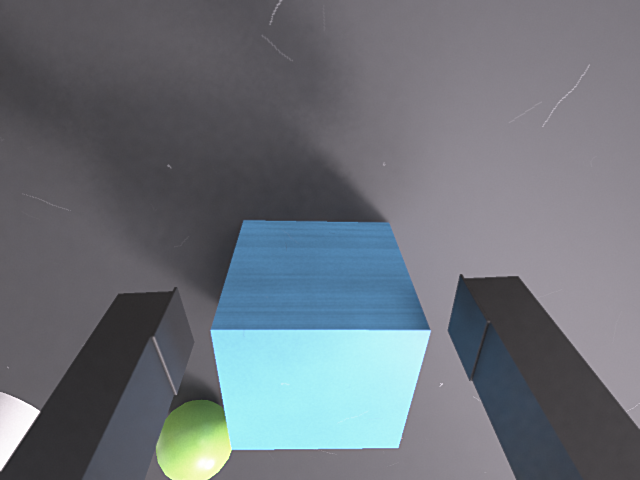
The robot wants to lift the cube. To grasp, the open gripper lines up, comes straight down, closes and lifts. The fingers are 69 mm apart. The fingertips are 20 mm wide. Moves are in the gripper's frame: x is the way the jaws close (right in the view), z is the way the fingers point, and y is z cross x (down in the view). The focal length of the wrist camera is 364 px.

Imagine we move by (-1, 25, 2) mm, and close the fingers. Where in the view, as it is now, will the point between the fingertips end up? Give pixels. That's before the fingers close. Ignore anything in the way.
(318, 367)

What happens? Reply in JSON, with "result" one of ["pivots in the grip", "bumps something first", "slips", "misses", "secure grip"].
{"result": "secure grip"}
